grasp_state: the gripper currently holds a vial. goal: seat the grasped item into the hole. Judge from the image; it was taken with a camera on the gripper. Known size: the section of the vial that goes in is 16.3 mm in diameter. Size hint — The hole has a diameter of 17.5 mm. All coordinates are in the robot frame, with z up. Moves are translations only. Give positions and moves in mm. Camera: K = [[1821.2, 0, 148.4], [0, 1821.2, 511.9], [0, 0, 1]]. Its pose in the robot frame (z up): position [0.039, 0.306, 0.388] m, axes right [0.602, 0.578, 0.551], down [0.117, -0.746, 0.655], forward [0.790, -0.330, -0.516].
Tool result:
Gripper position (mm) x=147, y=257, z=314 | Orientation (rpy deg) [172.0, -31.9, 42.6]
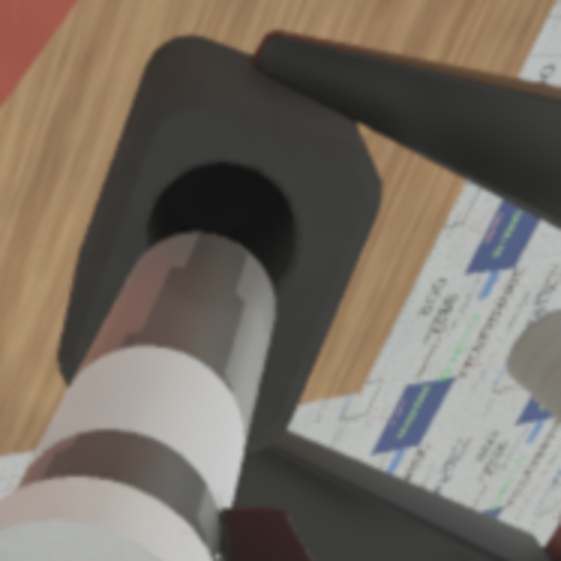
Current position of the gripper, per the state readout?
x=147, y=257, z=314
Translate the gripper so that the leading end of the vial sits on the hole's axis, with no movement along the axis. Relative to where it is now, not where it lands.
x=1, y=4, z=0
